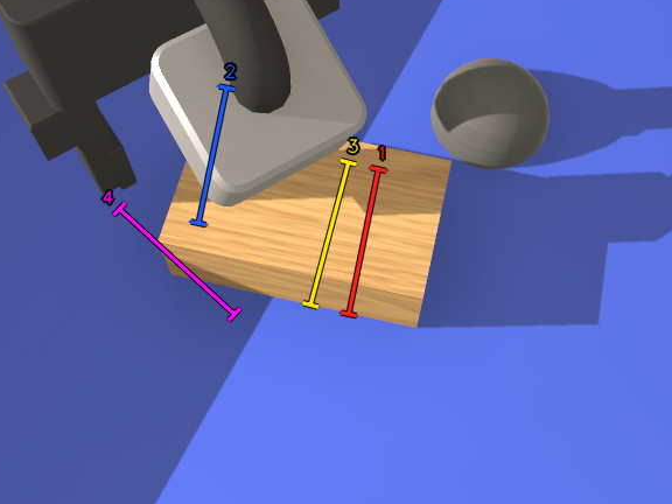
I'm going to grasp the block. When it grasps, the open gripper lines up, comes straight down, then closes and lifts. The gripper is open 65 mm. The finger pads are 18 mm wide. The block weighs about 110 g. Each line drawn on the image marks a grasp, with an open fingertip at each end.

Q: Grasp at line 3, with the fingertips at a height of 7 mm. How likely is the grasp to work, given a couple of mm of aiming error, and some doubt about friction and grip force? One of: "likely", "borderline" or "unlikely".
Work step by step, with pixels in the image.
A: Open fingertips: [310, 304] and [348, 162]
Way in: clear.
The fingers overlap it by 24 mm from their tips.
Width at the pads: 58 mm
Once gripped, the pads press on it head-on.
Weight: about 110 g
Center of mass: [309, 218], 8 mm horizontally from the middle of where it's gripped
The pads can hold that.
Answer: likely
